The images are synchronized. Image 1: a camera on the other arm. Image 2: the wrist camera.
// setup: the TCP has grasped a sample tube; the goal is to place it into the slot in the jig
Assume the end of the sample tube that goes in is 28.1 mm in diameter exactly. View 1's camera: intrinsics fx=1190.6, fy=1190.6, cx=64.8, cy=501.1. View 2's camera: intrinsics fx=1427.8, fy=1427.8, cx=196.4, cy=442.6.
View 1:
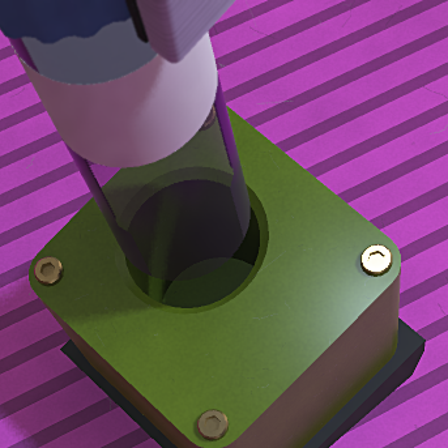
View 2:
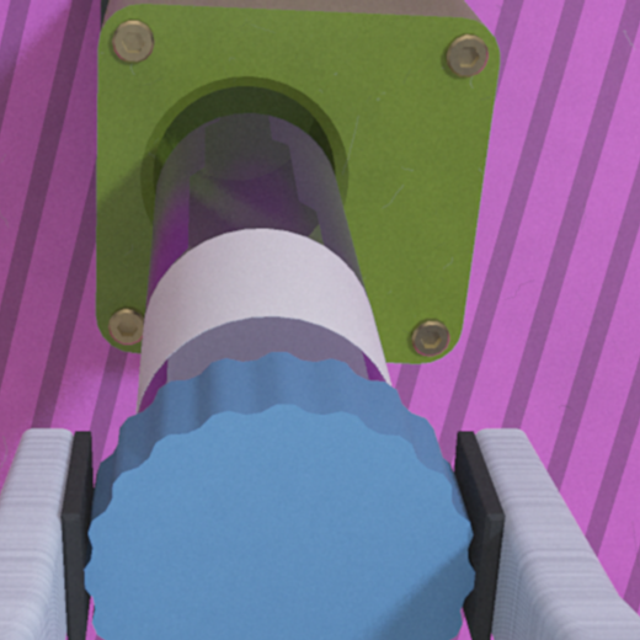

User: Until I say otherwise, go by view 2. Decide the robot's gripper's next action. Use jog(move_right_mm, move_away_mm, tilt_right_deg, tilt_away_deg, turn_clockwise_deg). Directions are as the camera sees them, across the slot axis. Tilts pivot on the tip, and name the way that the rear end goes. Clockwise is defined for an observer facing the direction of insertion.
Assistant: jog(0.0, 0.2, 0, 0, 0)
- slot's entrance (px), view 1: [190, 239]
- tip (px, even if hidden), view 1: [182, 218]
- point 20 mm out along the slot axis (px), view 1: [174, 199]
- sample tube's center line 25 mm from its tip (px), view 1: [161, 162]
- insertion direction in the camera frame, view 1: [0.25, 0.19, 0.95]
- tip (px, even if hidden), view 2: [246, 201]
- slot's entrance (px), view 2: [244, 180]
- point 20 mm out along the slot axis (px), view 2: [248, 222]
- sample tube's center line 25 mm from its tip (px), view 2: [251, 259]
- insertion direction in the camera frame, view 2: [0.00, -0.47, 0.88]
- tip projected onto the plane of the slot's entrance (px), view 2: [244, 179]
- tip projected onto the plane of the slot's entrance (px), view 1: [190, 239]
